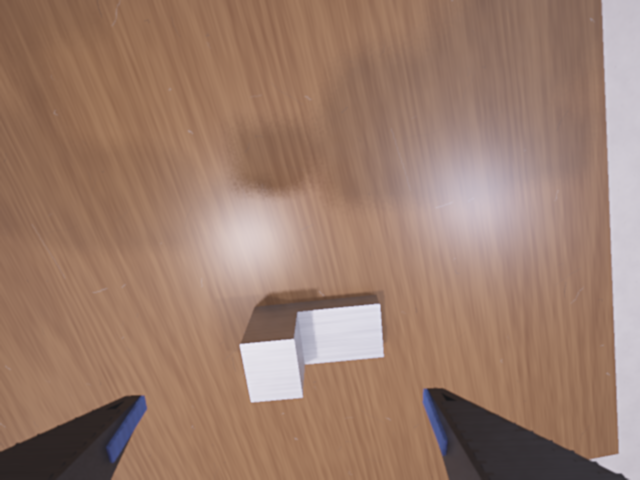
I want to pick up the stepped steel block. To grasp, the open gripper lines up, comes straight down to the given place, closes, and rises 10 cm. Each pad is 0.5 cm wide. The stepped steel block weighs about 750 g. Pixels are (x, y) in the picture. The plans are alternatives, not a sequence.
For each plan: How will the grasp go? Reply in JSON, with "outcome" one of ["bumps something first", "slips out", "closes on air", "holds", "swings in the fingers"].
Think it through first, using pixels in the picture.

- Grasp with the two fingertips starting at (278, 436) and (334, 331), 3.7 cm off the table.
Way in: clear.
The fingers overlap it by 1.1 cm from their tips.
They meet a corner or a slope.
That's too steep for friction to hold.
Answer: {"outcome": "slips out"}

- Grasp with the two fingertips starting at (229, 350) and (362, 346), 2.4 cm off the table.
Way in: clear.
The fingers overlap it by 2.4 cm from their tips.
Width at the pads: 3.2 cm
Once gripped, the pads press on it head-on.
Weight: about 750 g
Center of mass: (299, 341), 1.4 cm horizontally from the middle of where it's gripped
The pads can hold that.
Answer: {"outcome": "holds"}
